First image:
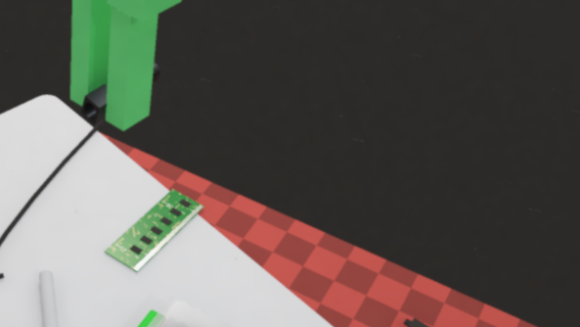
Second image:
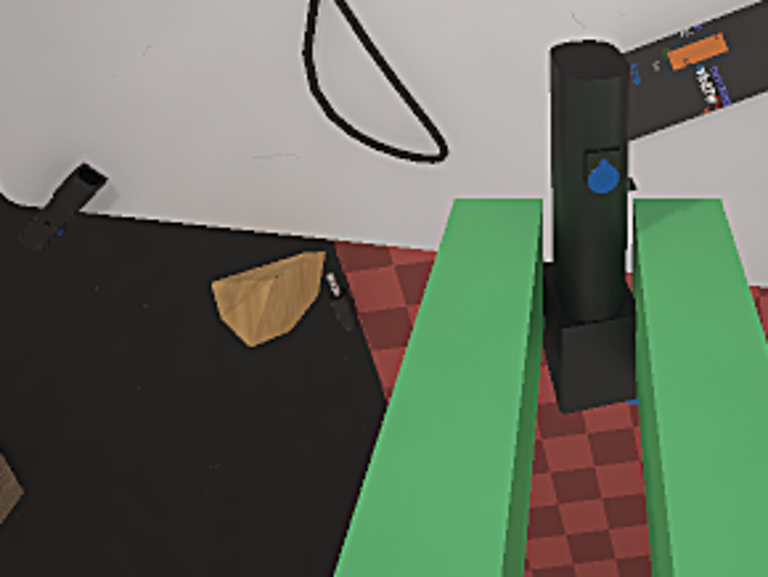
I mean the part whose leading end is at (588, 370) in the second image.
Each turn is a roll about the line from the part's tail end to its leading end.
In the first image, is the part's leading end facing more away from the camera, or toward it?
Toward
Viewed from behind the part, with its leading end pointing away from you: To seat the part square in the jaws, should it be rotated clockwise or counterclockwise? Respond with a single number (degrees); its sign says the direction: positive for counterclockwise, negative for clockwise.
-14
